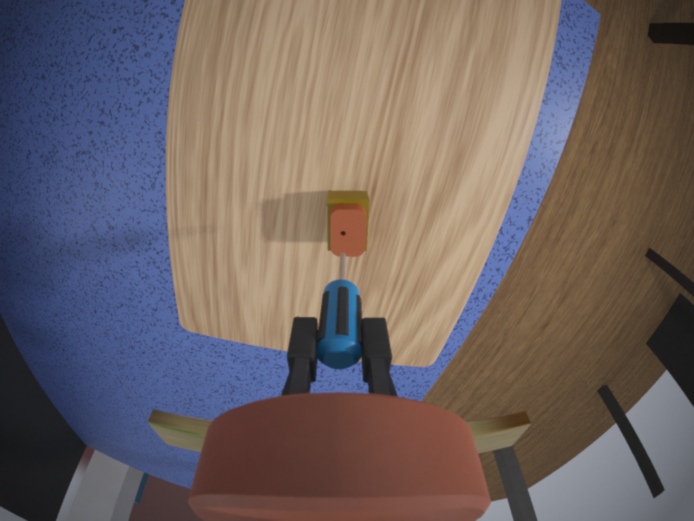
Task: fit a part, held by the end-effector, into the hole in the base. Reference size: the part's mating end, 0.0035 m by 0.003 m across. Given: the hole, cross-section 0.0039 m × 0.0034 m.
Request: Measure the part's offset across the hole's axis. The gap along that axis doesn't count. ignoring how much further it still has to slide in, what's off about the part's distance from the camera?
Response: it's too far
